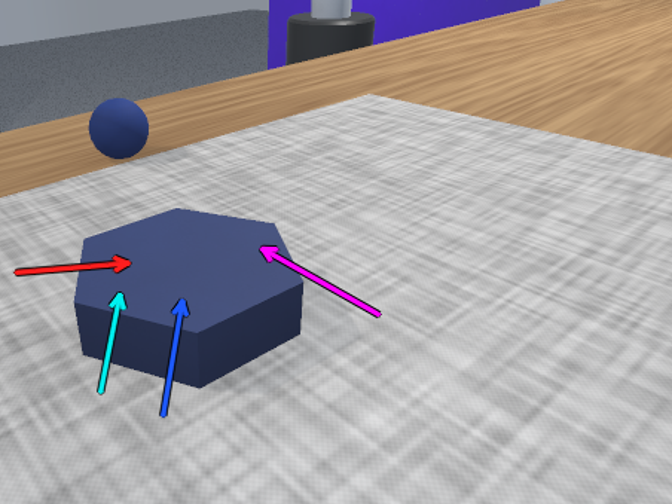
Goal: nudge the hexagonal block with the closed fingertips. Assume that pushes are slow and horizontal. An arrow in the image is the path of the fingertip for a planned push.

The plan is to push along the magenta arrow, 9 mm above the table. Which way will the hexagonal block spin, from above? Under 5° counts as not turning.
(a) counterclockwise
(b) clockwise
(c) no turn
a
